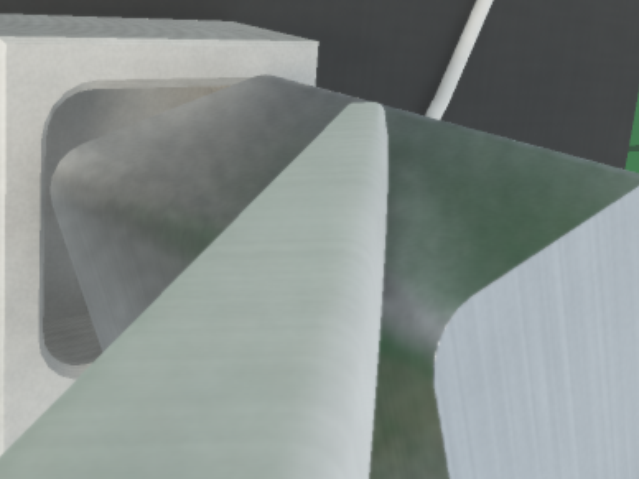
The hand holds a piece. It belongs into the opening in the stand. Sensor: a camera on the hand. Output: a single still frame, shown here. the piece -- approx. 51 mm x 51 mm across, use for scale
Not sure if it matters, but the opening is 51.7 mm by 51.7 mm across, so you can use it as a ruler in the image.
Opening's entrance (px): (179, 222)
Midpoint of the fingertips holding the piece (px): (392, 286)
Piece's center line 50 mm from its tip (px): (387, 311)
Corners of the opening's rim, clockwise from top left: (53, 92), (292, 86), (275, 321), (48, 378)
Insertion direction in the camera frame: [-0.81, -0.25, 0.53]
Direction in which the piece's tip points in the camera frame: [-0.78, -0.25, 0.58]
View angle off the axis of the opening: 39°
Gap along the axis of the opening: 8.3 mm
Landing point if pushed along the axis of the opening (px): (179, 222)
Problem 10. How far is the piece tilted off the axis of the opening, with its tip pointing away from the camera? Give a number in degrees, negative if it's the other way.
4
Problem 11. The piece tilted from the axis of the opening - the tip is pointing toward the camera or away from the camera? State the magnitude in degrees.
Away, 4°
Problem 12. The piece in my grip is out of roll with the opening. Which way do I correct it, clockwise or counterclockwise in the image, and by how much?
Clockwise, by 19°.
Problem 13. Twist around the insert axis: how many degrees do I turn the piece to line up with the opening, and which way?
19°, clockwise
